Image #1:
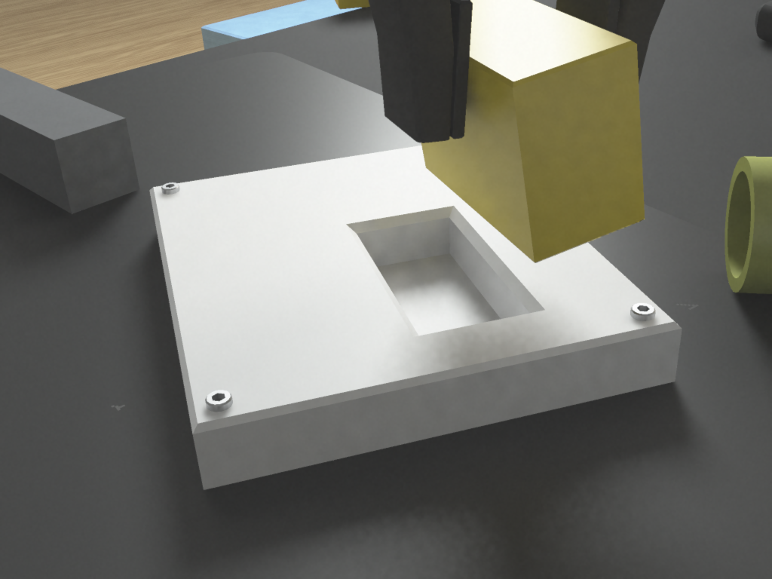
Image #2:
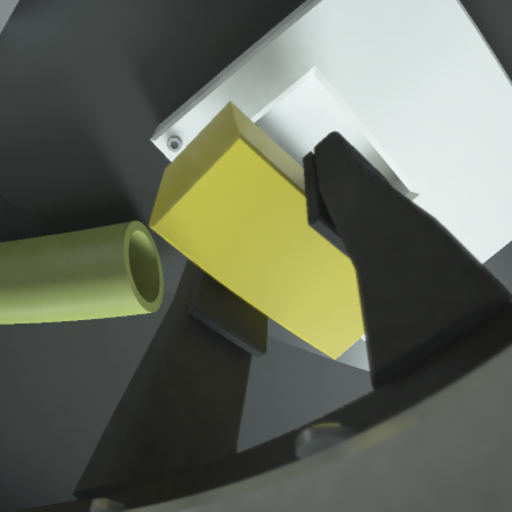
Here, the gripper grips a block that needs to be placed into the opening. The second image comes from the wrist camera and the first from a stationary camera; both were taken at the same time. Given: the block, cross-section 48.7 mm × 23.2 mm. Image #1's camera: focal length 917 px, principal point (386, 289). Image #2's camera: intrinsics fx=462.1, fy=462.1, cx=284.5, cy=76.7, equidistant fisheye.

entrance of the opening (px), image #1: (436, 263)
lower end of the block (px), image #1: (525, 193)
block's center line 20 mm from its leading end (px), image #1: (513, 102)
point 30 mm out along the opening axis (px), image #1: (433, 134)
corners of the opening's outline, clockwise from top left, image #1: (355, 226), (449, 210), (532, 307), (420, 329)
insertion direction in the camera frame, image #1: [0.05, 0.86, 0.50]
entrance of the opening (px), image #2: (334, 164)
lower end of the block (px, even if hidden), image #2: (269, 198)
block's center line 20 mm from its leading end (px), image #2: (281, 231)
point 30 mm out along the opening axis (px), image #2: (354, 215)
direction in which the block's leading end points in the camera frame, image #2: [-0.16, -0.11, 0.98]
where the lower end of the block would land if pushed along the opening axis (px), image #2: (267, 167)
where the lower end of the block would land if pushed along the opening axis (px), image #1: (522, 275)

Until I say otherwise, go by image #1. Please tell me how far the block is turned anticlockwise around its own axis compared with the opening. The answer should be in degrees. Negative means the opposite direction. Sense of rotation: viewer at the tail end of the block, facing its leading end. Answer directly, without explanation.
5

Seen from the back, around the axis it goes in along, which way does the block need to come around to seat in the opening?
Clockwise

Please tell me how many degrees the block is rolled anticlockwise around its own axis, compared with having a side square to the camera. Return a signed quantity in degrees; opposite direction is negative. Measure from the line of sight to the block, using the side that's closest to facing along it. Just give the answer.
26

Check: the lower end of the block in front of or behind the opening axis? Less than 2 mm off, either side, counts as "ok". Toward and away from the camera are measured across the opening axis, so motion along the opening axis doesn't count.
in front

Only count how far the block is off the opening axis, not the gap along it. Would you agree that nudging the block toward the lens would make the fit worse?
Yes

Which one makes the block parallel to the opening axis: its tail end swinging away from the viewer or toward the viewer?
away

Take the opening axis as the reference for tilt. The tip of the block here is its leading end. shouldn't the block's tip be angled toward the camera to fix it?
yes

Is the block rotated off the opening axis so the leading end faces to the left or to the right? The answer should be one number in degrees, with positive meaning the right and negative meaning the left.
8
